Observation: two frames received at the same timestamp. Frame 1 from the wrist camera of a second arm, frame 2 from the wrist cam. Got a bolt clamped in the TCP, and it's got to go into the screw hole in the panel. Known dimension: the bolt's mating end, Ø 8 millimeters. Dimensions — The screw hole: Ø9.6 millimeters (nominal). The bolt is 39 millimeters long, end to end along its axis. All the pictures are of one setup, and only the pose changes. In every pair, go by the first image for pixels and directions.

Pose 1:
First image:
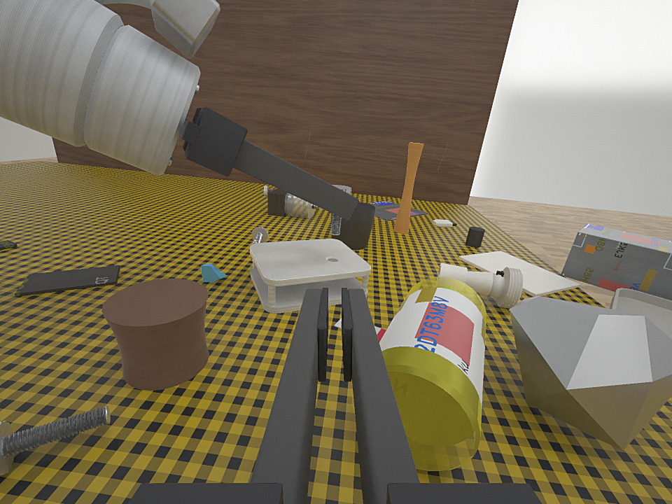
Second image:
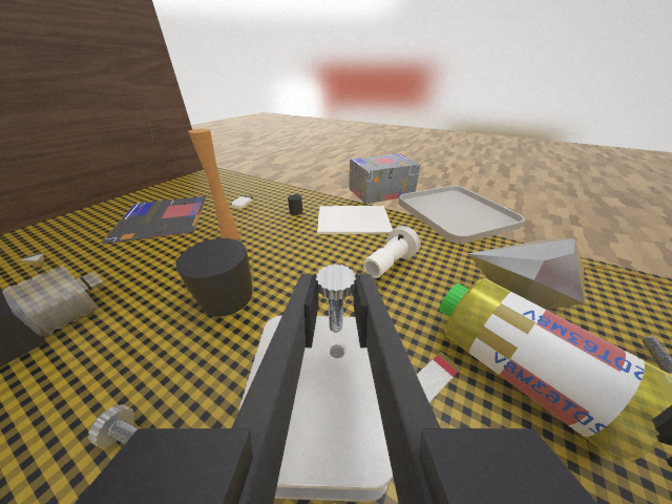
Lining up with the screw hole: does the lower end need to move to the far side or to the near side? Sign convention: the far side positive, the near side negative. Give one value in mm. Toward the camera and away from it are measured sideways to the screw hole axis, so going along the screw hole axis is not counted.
-1
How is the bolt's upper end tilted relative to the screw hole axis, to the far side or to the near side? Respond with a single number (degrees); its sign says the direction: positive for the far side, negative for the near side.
0
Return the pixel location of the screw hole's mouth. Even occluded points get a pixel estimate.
(333,258)
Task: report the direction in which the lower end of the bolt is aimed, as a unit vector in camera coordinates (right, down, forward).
[-0.09, 0.92, 0.39]
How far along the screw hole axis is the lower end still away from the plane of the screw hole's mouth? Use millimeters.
22 mm

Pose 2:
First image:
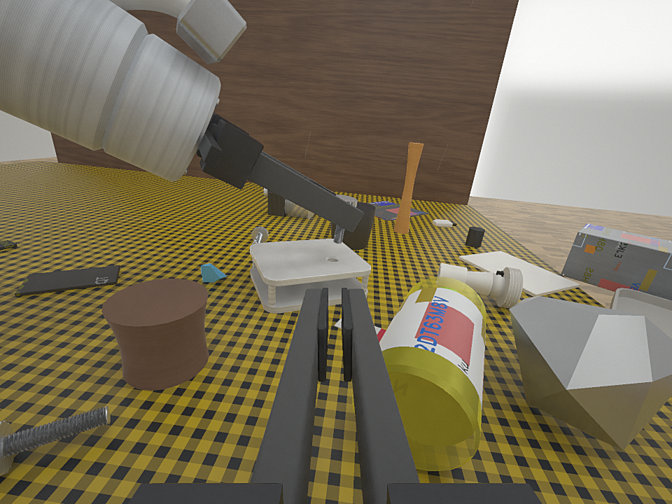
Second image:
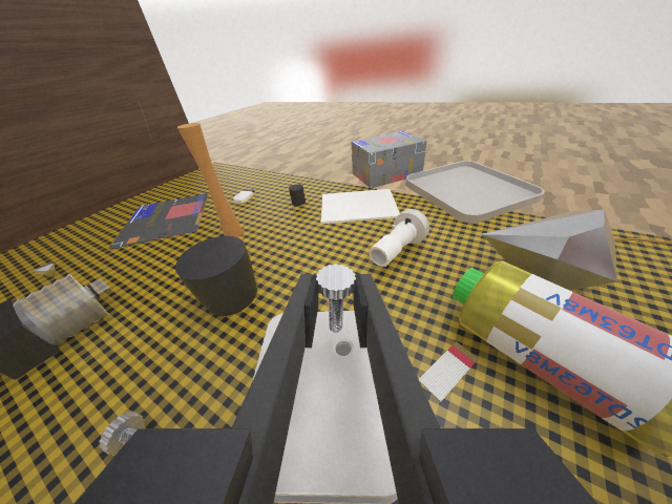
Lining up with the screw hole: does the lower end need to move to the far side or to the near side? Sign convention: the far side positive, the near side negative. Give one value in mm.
-5
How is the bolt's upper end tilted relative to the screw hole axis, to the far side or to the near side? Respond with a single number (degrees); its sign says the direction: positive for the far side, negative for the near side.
-3
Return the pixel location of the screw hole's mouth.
(333,258)
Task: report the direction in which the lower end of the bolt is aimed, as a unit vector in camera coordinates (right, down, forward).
[-0.17, 0.88, 0.43]
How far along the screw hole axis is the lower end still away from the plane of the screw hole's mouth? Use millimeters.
14 mm

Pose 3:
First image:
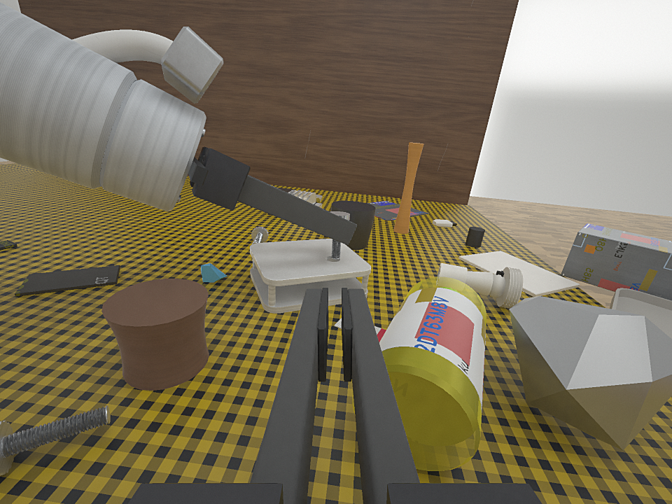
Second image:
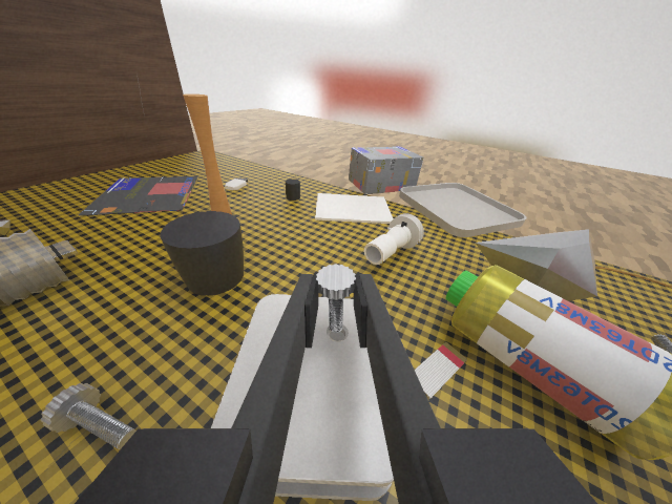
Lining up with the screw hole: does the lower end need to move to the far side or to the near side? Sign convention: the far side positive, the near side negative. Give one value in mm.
-2
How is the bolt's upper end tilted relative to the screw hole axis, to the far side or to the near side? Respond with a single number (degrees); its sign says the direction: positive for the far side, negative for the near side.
3
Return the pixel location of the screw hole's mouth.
(333,258)
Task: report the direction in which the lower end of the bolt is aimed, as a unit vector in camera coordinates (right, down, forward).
[-0.05, 0.94, 0.34]
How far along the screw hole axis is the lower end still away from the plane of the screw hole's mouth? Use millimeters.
0 mm

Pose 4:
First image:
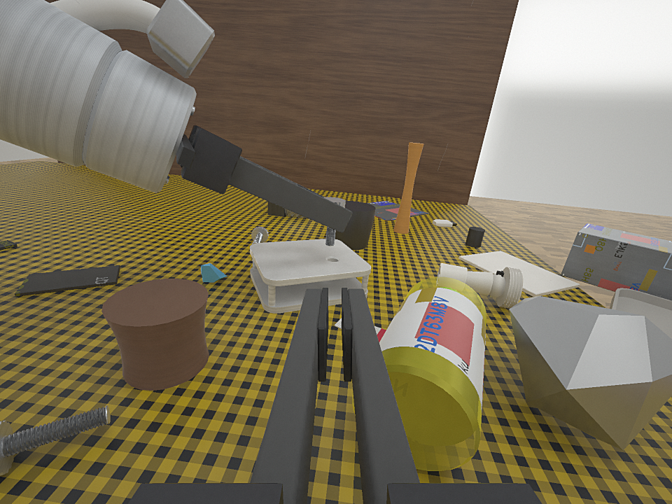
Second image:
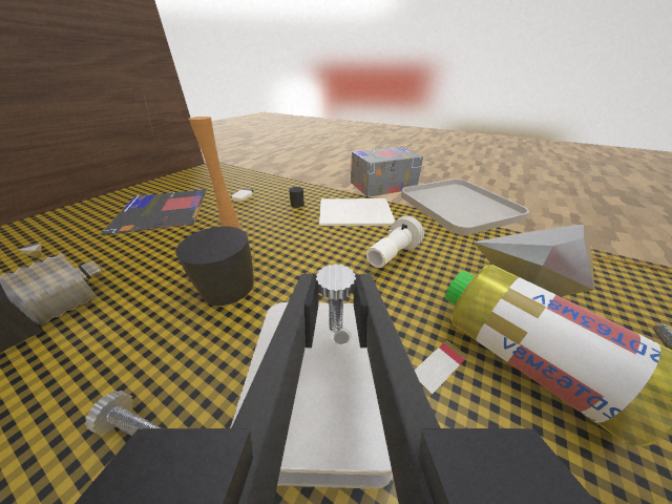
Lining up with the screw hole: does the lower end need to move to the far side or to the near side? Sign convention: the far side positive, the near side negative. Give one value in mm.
-2
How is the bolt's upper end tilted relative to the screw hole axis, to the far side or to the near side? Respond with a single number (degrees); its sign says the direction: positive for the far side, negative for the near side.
0
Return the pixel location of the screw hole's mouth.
(333,258)
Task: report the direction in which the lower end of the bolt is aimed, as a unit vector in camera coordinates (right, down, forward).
[-0.09, 0.92, 0.39]
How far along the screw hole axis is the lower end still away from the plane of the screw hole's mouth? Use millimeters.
12 mm

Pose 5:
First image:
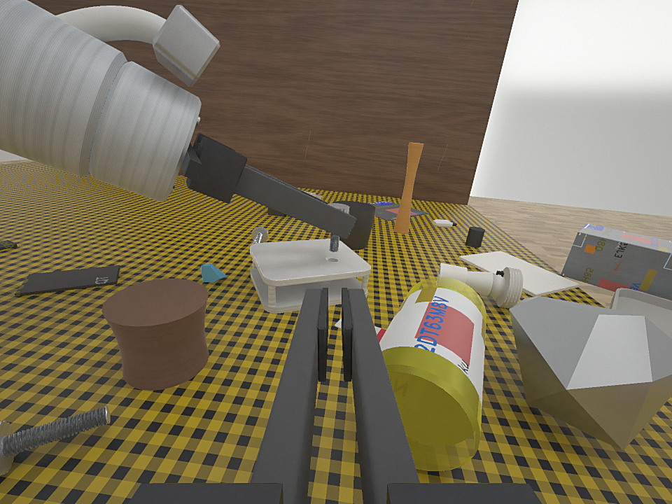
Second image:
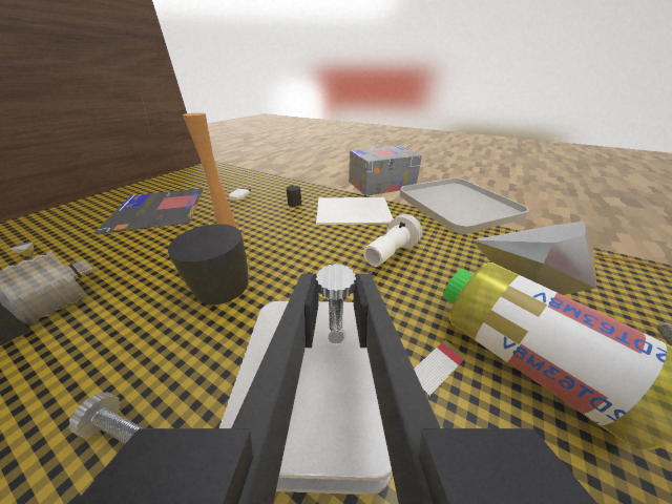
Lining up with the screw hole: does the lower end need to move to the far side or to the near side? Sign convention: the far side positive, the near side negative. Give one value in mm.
0
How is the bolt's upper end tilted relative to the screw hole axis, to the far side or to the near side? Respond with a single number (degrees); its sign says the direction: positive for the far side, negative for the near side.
0
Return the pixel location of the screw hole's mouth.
(333,258)
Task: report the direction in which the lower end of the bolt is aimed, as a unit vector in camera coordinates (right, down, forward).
[-0.08, 0.92, 0.39]
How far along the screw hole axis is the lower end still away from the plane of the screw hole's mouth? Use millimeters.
8 mm
